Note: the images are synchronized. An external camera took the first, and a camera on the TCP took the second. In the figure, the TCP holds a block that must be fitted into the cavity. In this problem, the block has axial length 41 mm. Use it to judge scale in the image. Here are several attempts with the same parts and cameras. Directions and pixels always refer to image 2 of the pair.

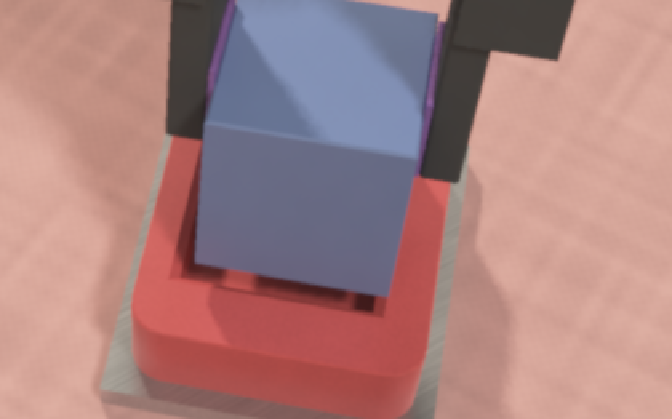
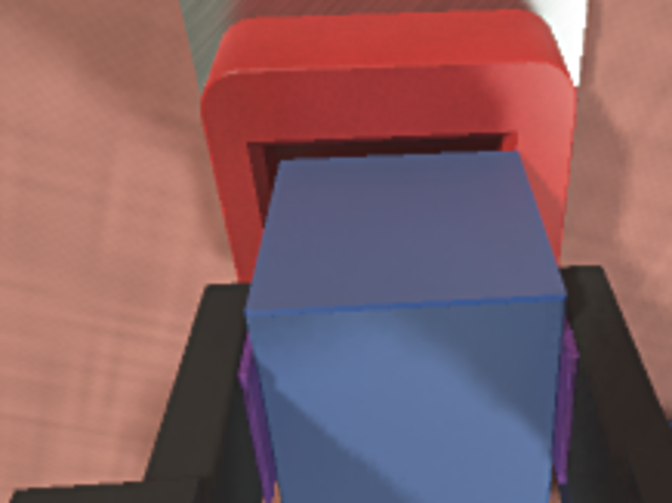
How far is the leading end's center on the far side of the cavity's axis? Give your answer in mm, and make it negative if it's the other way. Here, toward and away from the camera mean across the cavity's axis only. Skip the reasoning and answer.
1
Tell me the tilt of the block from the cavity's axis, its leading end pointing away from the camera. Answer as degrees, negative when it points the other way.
7
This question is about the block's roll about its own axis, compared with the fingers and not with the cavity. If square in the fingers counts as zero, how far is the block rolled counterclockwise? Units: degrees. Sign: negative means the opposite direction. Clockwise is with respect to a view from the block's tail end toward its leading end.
0
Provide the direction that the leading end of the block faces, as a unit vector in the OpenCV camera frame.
[-0.07, -0.54, 0.84]
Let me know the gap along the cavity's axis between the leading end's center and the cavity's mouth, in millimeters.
2 mm

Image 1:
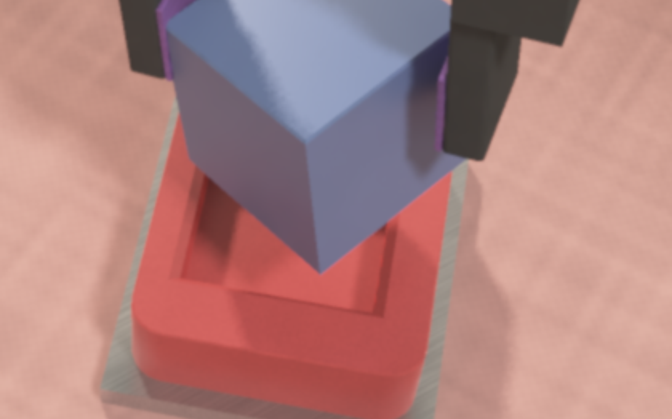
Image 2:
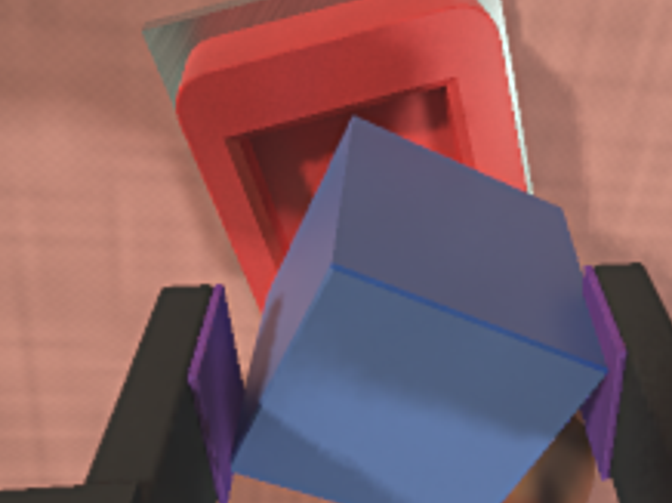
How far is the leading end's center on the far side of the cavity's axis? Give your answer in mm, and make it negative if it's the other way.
-1
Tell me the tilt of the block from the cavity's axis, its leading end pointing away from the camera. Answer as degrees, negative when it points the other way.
0
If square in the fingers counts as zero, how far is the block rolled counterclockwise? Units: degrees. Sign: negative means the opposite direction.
-28
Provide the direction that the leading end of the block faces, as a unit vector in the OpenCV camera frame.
[-0.04, -0.56, 0.83]
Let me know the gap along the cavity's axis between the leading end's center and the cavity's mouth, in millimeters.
19 mm

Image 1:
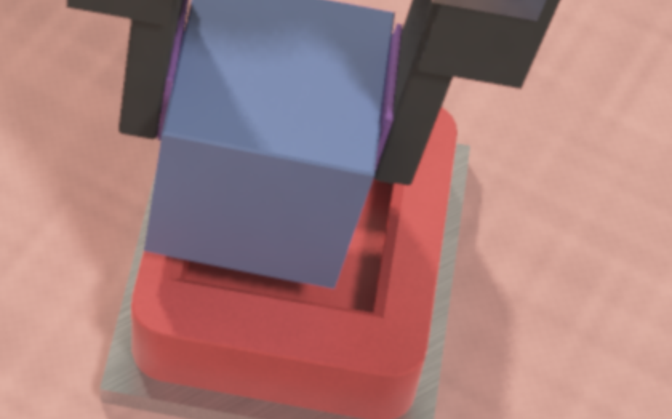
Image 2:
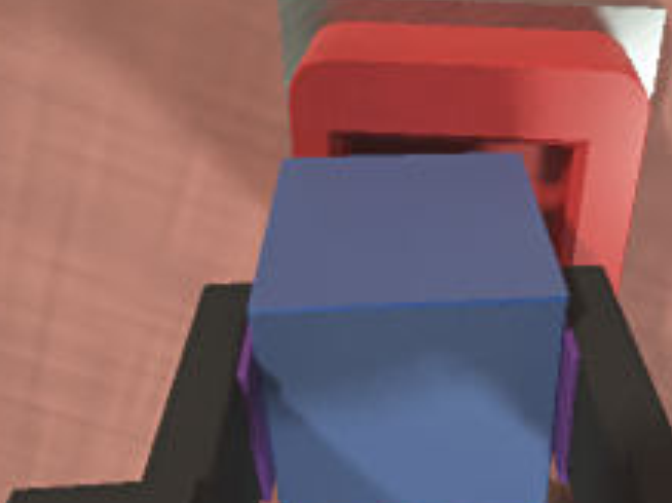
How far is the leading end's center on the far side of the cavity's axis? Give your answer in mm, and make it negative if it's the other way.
0
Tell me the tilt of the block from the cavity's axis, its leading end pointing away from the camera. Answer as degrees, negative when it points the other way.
0
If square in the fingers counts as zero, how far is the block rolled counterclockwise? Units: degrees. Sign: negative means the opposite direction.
-1
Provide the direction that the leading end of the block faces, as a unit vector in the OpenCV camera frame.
[-0.07, -0.54, 0.84]
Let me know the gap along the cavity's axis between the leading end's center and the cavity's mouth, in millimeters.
3 mm
